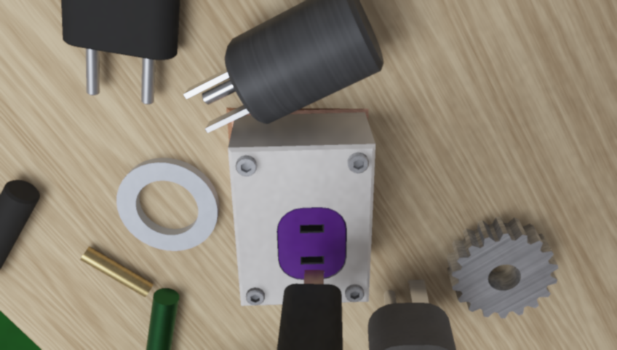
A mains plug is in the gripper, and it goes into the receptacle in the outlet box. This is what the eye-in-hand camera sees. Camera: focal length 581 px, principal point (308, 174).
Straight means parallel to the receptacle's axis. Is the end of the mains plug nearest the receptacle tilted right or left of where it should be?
right

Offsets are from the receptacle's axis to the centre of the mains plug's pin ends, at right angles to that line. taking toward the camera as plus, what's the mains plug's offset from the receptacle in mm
-10 mm

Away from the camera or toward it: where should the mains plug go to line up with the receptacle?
Toward it
